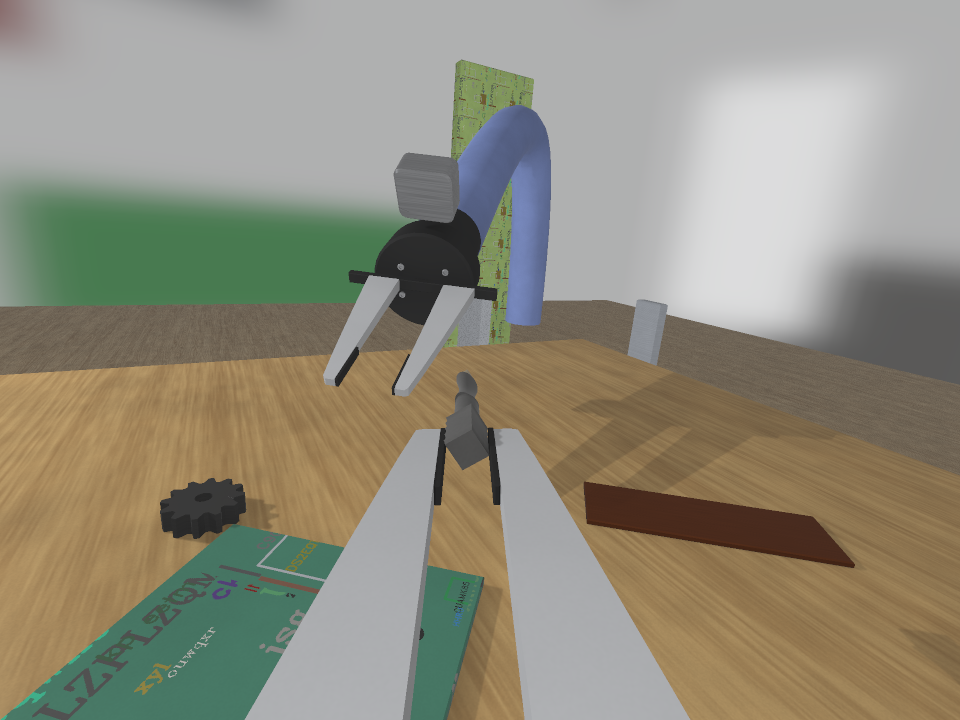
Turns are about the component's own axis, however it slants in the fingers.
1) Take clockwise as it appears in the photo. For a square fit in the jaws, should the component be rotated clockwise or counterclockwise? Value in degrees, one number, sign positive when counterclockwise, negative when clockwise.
-31
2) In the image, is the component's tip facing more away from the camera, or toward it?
Away
